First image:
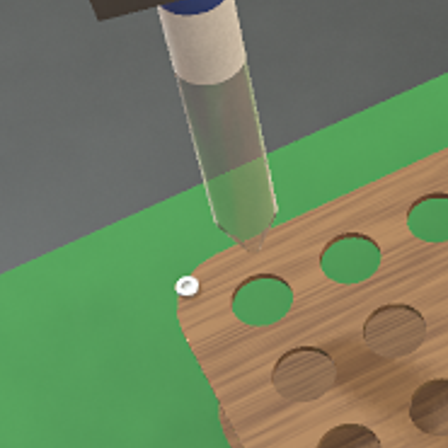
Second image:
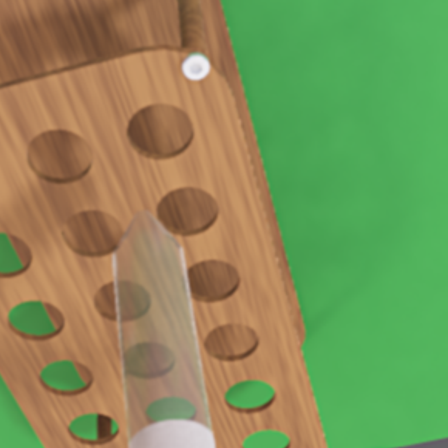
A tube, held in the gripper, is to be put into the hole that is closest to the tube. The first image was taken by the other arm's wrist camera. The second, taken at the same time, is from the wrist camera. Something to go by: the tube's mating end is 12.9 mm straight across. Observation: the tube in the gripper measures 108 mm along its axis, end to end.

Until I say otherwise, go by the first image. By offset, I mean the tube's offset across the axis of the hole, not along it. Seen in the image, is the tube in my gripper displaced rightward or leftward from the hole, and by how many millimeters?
Rightward, 2 mm
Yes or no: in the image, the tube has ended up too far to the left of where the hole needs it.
No
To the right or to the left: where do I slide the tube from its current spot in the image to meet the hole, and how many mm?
To the left, 2 mm
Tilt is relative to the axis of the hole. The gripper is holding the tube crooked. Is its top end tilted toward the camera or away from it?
away
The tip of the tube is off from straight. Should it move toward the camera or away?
away
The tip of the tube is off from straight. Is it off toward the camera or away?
toward
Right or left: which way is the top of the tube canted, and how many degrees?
Right, 2 degrees
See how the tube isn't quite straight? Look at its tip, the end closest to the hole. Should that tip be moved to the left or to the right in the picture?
Right
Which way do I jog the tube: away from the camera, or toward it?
away
